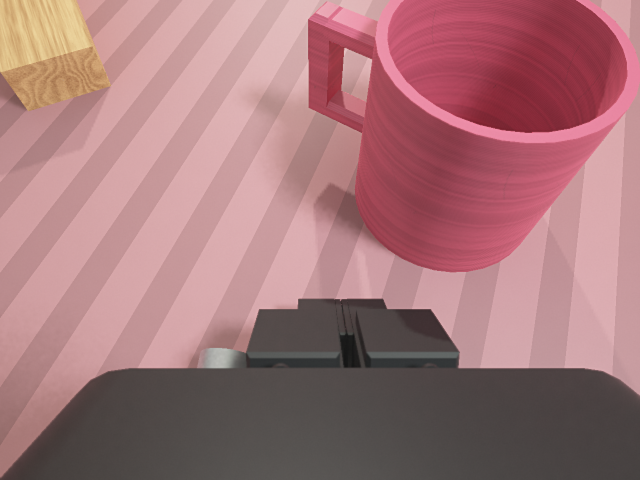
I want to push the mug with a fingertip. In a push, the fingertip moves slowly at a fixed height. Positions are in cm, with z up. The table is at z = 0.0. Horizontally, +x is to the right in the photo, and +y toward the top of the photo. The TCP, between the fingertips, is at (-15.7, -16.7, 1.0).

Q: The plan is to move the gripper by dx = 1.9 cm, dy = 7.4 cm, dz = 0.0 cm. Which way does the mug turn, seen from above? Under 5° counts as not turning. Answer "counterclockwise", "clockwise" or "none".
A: clockwise
